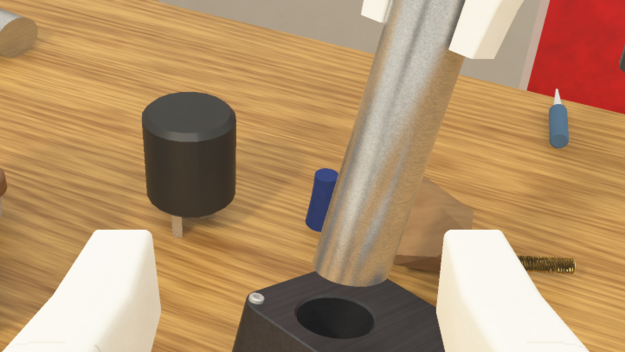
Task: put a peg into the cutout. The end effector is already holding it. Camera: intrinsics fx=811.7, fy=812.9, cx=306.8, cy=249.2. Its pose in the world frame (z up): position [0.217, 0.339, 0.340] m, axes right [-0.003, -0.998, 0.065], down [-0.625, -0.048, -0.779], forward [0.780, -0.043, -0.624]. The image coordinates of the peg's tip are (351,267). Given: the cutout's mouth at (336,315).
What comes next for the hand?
It's lined up and straight, so push it straight in.

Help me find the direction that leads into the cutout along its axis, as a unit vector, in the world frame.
[-0.22, 0.20, -0.95]

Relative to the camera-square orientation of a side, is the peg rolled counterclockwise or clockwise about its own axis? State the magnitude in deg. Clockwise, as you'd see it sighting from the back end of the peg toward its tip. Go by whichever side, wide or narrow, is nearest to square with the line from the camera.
clockwise, 29°

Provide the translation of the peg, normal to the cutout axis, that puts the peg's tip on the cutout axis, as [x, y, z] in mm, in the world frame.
[-0.3, -0.3, 0.0]

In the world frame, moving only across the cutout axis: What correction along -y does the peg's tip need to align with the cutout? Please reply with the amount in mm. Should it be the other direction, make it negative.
0

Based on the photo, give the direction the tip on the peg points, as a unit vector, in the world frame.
[-0.22, 0.20, -0.95]

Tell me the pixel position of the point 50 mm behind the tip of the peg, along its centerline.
(393,138)

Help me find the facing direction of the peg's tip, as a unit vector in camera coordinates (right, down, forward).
[-0.26, 0.87, 0.41]

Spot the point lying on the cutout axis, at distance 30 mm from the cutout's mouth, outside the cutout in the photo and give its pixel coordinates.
(359,244)

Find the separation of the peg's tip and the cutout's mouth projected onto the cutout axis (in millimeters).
21 mm

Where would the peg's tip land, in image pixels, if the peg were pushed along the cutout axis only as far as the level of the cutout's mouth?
(335,314)

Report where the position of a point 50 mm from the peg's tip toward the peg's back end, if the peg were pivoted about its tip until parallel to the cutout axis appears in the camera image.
(393,138)

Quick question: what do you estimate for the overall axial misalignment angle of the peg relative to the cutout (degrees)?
0°
